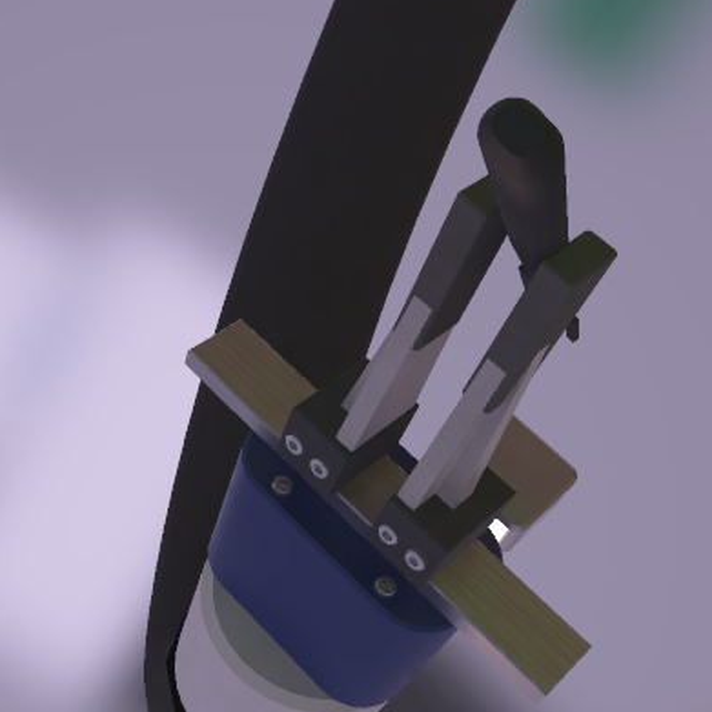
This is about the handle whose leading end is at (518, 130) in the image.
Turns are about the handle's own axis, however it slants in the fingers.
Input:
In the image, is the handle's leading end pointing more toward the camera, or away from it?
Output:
Toward
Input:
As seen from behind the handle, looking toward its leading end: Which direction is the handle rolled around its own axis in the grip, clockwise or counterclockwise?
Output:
Counterclockwise
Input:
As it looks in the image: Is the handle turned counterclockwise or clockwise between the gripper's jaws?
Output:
Clockwise
